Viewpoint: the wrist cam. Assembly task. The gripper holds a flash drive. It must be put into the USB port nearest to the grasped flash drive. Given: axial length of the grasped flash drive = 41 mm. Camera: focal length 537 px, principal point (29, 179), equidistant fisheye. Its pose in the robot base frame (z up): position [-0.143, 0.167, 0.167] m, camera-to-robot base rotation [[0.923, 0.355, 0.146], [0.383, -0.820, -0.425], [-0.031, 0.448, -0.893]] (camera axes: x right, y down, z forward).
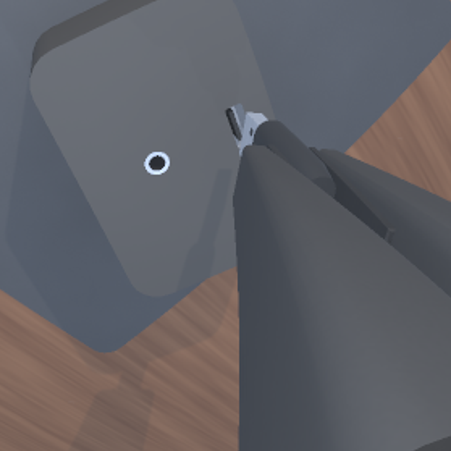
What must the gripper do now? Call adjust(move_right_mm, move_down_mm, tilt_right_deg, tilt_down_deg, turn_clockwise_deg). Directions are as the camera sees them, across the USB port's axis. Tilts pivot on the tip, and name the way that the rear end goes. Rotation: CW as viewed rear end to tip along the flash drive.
adjust(0.5, 1.4, 0, 0, -29)
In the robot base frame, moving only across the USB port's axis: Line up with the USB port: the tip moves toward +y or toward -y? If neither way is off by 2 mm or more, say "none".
none
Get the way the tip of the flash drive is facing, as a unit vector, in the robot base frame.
[0.00, 0.00, -1.00]
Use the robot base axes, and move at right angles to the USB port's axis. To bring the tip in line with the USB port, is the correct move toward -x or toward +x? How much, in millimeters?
+x, 1.0 mm
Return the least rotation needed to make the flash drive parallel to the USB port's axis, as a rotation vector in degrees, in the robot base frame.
[0, 0, 0]
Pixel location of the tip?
(250, 133)
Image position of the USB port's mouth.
(239, 125)
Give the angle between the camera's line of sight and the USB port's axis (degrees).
29 degrees
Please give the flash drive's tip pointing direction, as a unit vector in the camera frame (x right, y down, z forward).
[0.03, -0.45, 0.89]
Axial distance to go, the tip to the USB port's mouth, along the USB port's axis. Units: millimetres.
9.5 mm
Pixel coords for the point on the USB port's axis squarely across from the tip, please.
(251, 138)
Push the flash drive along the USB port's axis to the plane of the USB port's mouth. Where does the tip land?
(238, 121)
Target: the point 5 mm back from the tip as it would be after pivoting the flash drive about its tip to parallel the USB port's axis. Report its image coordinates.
(256, 141)
